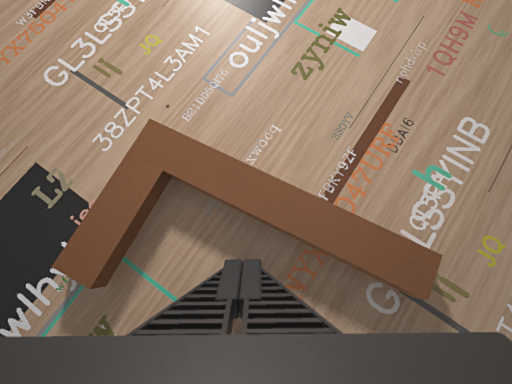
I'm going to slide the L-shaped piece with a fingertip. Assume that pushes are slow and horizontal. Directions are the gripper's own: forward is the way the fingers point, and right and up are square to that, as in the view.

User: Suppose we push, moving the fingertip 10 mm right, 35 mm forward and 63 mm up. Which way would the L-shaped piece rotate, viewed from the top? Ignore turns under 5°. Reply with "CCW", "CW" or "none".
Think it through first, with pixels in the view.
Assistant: The push goes from [243, 267] to [261, 127].
In the view, it goes mostly up.
The center of mass is at [229, 207].
The push's line passes right of the center of mass.
Pushing up, right of the center of mass, turns it counterclockwise.
Answer: CCW
